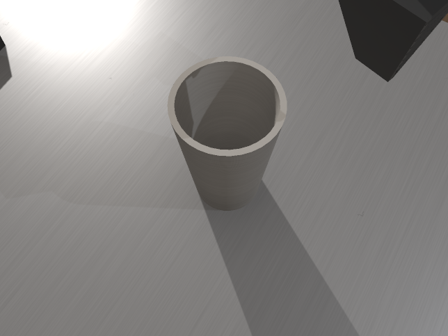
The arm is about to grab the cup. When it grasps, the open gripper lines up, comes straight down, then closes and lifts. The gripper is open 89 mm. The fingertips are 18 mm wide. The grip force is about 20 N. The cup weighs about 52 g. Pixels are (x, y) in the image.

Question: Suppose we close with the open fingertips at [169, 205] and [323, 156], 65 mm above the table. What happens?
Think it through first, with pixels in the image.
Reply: Way in: clear.
The fingers overlap it by 32 mm from their tips.
They meet a corner or a slope.
That's too steep for friction to hold.
Answer: It slips out as the fingers close.
